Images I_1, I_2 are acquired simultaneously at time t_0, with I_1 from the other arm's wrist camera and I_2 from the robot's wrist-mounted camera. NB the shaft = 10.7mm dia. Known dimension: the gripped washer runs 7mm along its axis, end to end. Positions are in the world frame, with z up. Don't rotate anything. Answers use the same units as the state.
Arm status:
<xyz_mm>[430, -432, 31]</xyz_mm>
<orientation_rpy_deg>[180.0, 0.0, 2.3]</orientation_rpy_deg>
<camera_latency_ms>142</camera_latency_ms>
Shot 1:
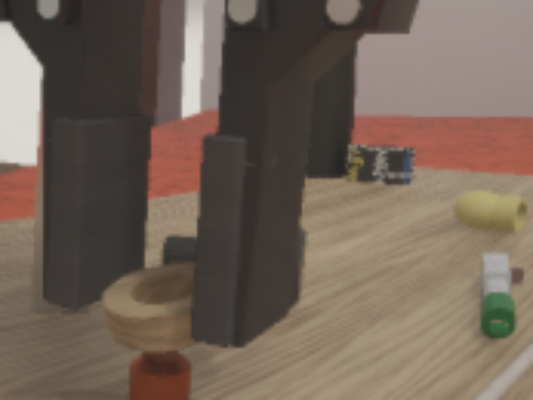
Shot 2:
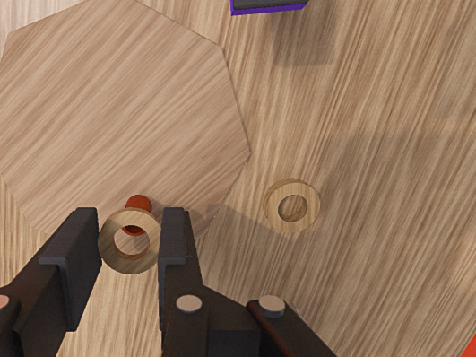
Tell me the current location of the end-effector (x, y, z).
[430, -432, 31]
